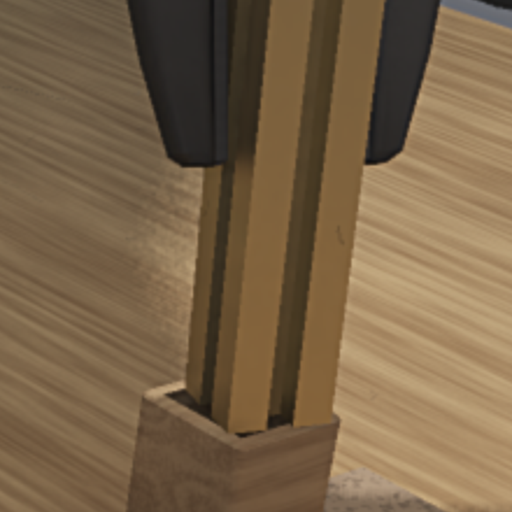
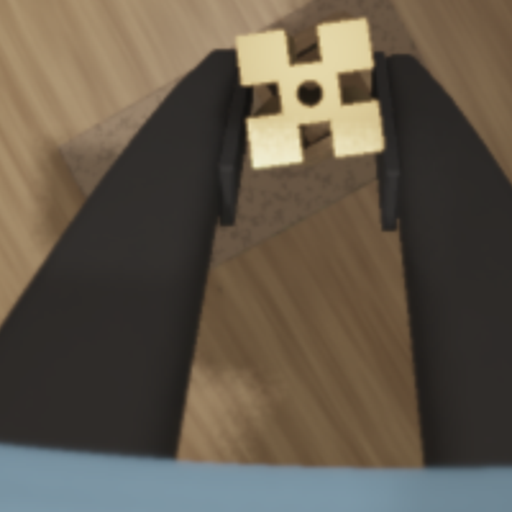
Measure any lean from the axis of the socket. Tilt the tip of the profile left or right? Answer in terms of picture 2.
Right
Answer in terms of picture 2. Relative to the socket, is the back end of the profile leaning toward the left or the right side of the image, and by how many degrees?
Toward the right side, 3 degrees
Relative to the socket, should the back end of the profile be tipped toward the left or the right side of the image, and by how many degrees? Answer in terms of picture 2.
Toward the left side, 3 degrees
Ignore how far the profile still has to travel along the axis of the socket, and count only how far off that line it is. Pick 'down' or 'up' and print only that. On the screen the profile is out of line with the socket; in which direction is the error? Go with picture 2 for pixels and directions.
up
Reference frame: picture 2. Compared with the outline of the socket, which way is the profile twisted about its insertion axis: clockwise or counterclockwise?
It's twisted clockwise.
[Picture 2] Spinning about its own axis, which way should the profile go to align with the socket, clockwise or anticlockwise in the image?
It should go anticlockwise.
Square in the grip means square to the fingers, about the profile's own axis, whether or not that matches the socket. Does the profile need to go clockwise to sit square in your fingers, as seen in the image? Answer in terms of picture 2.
Yes
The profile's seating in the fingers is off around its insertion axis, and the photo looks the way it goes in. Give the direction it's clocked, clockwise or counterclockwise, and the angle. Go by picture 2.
counterclockwise, 10°
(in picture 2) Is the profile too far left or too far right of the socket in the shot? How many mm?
Left, 1.5 mm
